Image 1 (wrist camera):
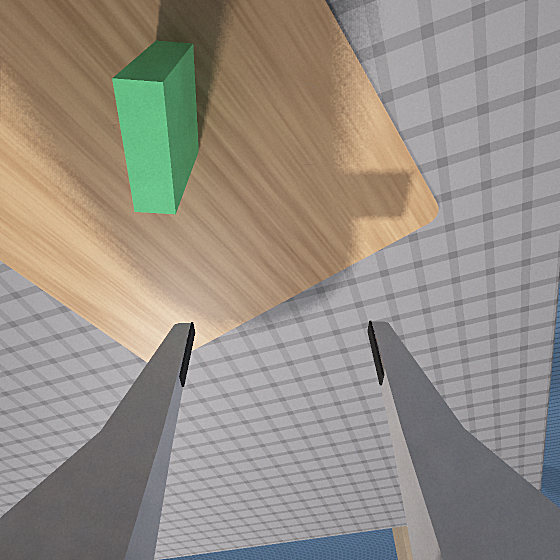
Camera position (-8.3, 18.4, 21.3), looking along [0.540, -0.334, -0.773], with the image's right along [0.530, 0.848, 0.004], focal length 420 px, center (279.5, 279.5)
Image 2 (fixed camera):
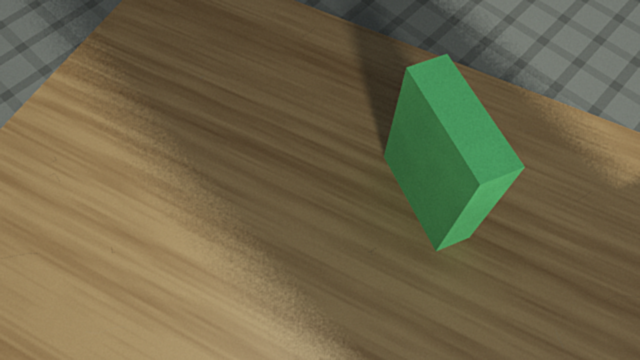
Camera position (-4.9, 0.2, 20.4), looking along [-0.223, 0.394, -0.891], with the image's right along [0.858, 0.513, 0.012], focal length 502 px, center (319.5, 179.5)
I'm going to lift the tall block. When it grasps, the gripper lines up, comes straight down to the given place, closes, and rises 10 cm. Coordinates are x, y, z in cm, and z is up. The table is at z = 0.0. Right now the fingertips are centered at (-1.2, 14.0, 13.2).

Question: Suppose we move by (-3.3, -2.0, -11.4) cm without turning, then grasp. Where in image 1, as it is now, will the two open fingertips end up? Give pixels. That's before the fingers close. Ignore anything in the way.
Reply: (152, 121) and (256, 120)

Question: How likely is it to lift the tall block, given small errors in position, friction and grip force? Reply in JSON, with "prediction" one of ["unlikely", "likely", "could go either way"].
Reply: {"prediction": "could go either way"}

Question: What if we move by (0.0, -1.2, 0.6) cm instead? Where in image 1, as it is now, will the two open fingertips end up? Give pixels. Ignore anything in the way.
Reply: (156, 360) and (331, 359)

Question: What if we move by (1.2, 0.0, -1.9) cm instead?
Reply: (227, 307) and (374, 306)

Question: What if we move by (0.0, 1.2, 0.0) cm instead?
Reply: (228, 310) and (407, 309)

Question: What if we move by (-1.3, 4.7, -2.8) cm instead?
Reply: (314, 162) and (489, 160)
